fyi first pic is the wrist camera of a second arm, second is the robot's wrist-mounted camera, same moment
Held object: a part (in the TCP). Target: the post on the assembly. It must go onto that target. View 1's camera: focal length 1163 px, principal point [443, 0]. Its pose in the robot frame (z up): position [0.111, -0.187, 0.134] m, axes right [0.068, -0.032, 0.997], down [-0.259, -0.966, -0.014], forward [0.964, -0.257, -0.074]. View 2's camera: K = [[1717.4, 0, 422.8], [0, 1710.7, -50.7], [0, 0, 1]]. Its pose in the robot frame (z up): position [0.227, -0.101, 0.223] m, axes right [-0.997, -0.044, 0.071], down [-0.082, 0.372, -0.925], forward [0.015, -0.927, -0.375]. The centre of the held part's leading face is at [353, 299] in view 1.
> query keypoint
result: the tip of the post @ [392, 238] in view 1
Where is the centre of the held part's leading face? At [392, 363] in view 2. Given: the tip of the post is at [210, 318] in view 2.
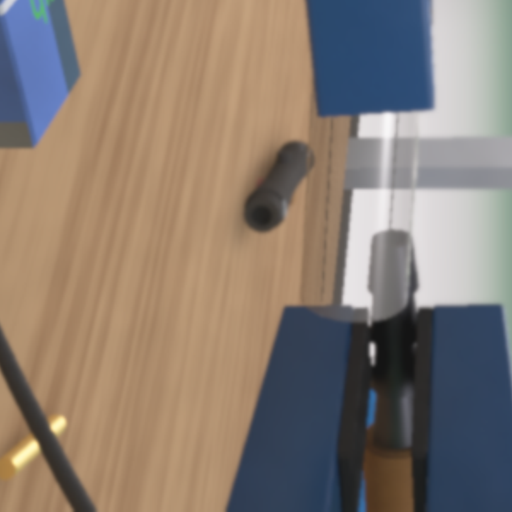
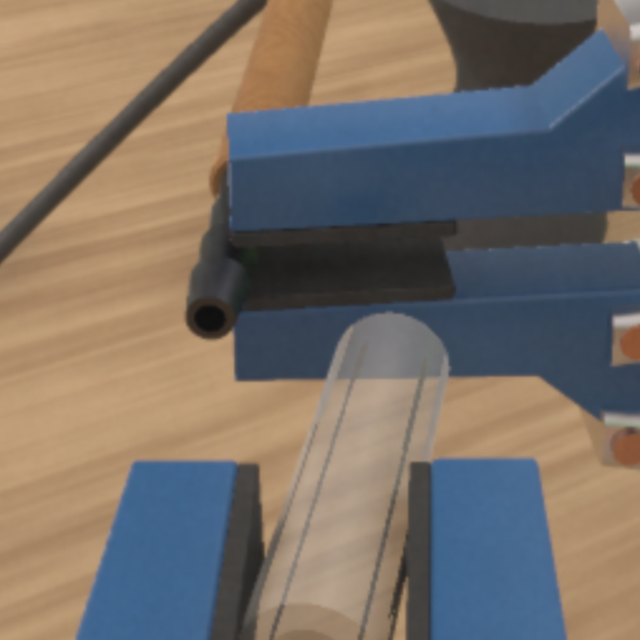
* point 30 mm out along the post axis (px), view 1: [385, 18]
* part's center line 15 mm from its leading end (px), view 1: [361, 173]
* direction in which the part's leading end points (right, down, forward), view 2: [0.12, -0.27, 0.95]
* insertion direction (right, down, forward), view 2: [0.04, -0.36, 0.93]
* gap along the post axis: 2 mm
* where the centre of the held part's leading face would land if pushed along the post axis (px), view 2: [393, 351]
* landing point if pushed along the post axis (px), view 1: [354, 317]
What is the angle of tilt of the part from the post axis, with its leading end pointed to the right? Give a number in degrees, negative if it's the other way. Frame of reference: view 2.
5.3
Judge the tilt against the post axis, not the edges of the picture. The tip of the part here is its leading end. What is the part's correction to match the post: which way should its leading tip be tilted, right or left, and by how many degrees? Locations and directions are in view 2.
Left, 5.3 degrees
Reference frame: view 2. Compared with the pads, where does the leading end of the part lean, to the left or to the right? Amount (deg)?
6.5° right
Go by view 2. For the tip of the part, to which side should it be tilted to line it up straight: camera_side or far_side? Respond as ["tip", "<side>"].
["tip", "camera_side"]
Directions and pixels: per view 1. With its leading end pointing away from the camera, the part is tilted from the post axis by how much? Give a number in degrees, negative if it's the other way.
-4.1
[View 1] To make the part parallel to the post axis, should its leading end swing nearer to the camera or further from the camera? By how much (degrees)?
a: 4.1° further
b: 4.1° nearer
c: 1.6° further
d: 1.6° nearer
a
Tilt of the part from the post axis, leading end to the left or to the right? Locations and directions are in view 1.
left
